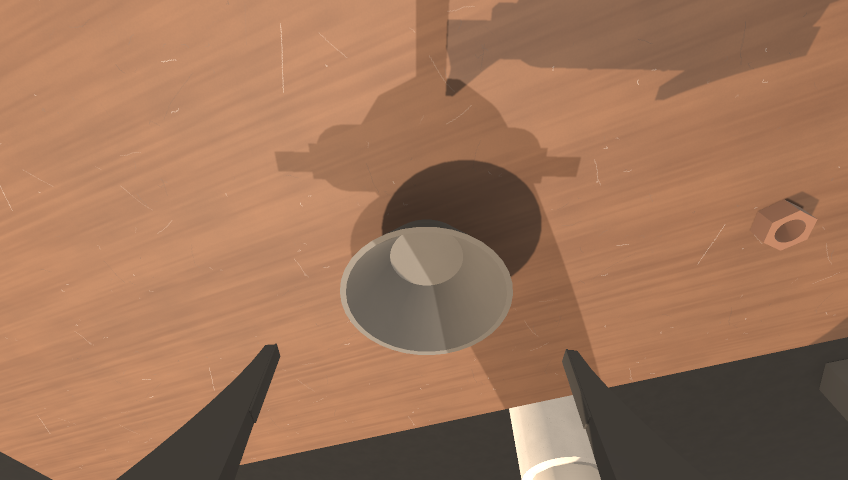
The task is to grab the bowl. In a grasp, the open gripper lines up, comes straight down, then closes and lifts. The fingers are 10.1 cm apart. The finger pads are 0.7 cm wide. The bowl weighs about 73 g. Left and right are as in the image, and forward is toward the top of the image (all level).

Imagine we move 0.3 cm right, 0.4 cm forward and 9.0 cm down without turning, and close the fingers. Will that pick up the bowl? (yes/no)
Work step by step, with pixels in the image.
Open fingertips: [333, 209] and [524, 212]
Their height above the table: 3.8 cm
Way in: clear.
Between the pads: nothing. They close 0.3 cm to the side of it.
Answer: no
